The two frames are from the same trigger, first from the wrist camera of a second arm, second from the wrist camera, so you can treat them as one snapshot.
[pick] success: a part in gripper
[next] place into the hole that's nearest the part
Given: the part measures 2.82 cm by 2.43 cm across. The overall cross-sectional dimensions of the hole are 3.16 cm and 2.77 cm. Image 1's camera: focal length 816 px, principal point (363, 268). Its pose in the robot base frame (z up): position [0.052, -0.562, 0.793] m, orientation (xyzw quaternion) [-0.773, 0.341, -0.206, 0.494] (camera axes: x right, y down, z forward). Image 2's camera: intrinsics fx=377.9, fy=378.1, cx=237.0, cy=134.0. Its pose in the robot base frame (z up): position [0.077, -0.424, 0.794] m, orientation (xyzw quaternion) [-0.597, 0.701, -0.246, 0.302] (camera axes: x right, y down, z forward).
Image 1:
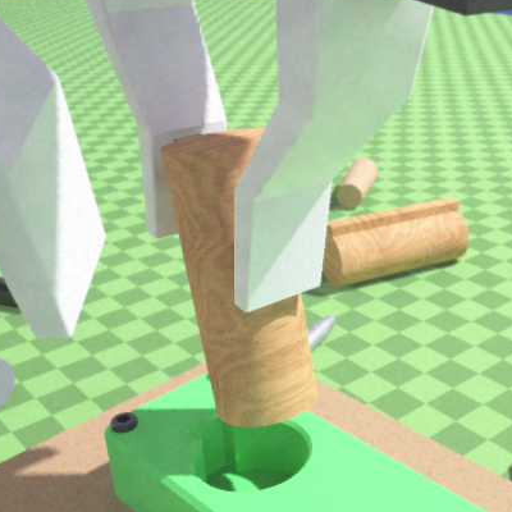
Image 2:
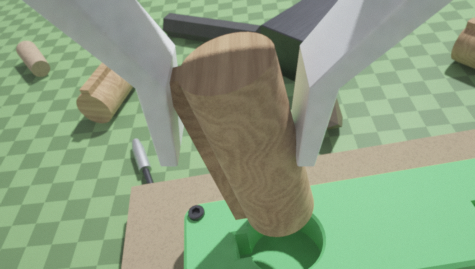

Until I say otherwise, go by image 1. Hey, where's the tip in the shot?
(267, 400)

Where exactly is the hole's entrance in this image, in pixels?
(250, 450)

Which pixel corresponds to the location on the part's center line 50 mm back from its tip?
(228, 198)

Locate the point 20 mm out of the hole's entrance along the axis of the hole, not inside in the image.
(243, 379)

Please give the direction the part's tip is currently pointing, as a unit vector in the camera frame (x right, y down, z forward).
[0.13, 0.94, 0.32]

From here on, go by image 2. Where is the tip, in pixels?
(279, 205)

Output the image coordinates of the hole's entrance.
(283, 237)

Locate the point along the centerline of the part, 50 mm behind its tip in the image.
(240, 101)

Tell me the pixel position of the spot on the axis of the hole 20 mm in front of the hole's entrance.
(281, 205)

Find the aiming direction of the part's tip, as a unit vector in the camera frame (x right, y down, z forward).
[0.28, 0.67, 0.68]

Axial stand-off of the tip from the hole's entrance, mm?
11.2 mm

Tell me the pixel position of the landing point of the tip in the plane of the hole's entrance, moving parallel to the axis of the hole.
(280, 222)

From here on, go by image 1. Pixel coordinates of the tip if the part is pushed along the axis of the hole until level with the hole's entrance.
(270, 438)

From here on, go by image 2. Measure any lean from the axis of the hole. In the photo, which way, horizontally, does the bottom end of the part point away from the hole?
Right

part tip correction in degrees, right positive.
-9

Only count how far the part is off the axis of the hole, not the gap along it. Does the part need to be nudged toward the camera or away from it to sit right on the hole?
Toward it

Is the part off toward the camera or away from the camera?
away from the camera

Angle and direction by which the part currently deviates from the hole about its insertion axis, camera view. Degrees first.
6° clockwise

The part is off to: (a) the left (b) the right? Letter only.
a

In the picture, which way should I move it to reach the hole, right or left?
right

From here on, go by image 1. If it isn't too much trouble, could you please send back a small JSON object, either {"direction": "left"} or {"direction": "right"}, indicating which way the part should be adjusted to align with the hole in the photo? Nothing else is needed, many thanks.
{"direction": "left"}

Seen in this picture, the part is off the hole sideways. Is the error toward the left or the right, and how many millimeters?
Toward the right, 5.0 mm
